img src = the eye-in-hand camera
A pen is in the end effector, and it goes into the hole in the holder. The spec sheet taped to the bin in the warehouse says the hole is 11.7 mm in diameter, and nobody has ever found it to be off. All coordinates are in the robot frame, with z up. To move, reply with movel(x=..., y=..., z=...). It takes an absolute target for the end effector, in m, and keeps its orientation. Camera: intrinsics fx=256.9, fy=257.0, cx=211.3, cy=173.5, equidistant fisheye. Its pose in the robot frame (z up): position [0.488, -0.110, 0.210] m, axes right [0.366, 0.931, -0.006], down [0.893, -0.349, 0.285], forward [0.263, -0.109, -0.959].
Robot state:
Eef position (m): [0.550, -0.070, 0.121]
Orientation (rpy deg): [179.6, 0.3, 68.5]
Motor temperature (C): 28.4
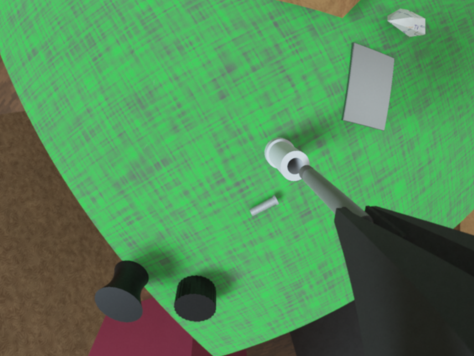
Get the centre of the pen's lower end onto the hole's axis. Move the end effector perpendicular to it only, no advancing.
movel(x=0.546, y=-0.074, z=0.121)
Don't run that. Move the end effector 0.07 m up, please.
movel(x=0.550, y=-0.070, z=0.191)
